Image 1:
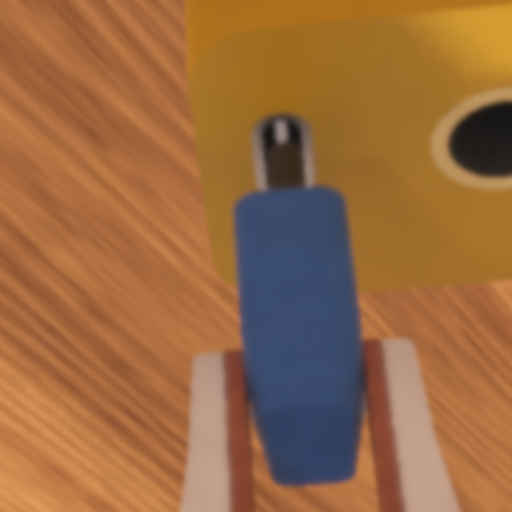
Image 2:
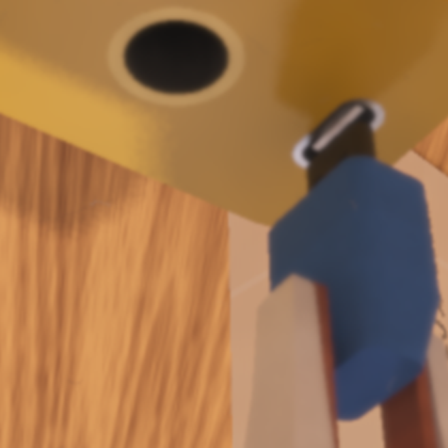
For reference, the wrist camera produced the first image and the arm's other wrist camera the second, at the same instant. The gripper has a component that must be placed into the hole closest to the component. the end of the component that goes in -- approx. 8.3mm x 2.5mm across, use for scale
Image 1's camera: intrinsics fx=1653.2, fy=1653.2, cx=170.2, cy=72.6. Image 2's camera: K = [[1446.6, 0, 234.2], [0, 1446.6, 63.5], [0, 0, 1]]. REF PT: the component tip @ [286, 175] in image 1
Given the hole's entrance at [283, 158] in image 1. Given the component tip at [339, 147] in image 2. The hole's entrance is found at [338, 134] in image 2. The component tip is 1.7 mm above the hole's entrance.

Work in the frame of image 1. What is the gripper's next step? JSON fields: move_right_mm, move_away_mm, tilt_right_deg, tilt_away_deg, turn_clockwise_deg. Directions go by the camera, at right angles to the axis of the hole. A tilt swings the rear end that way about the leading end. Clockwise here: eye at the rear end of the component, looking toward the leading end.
{"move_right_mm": -0.1, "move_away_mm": -0.1, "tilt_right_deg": 0, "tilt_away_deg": 0, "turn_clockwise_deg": 0}
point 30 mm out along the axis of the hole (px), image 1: [313, 492]
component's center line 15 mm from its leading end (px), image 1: [300, 330]
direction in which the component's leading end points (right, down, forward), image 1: [-0.02, -0.70, 0.71]
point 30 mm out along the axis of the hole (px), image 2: [364, 426]
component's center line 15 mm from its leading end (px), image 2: [351, 283]
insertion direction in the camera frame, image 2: [-0.02, -0.70, 0.71]
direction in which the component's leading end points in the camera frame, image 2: [-0.02, -0.70, 0.71]
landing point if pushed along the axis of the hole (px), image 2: [337, 133]
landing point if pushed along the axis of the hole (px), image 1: [285, 159]
